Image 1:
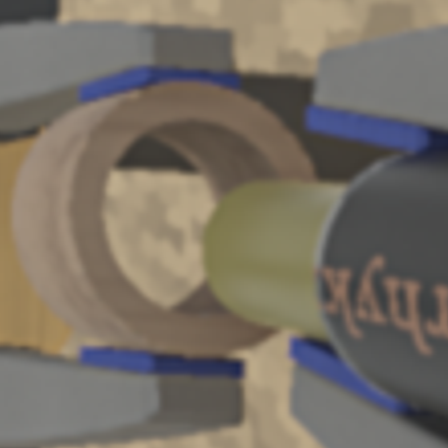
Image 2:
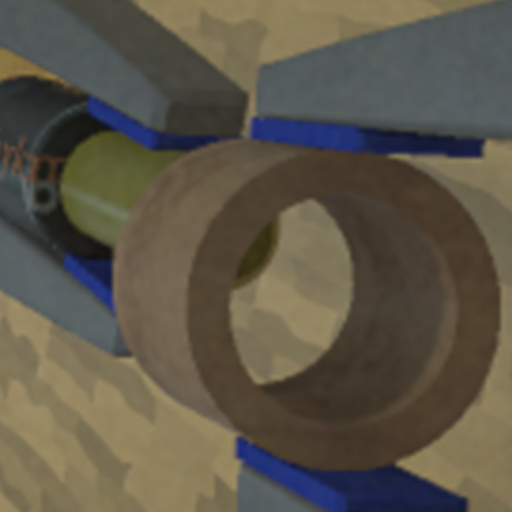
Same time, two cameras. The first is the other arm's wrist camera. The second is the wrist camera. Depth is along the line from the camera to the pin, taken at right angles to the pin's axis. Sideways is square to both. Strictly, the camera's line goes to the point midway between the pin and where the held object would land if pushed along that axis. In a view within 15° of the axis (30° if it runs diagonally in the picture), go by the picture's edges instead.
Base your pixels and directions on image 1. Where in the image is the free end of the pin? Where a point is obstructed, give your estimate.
[259, 250]
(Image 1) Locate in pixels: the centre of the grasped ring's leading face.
[198, 216]
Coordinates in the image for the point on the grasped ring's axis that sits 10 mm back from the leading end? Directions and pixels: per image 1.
[152, 220]
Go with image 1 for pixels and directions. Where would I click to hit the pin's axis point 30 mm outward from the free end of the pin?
[130, 229]
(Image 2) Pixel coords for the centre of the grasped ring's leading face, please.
[252, 280]
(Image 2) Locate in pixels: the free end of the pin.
[229, 235]
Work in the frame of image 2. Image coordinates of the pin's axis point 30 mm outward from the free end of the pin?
[433, 323]
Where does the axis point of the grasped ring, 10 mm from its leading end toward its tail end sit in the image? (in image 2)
[312, 299]
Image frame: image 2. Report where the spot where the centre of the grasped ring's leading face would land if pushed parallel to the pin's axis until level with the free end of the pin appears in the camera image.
[206, 258]
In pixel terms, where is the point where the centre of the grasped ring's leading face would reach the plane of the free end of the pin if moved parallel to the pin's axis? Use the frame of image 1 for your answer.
[238, 221]
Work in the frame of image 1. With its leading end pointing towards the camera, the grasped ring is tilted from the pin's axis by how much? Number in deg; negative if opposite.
-2
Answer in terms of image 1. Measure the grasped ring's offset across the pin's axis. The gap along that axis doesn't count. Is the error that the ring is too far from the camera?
No
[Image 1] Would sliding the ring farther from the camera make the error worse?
No
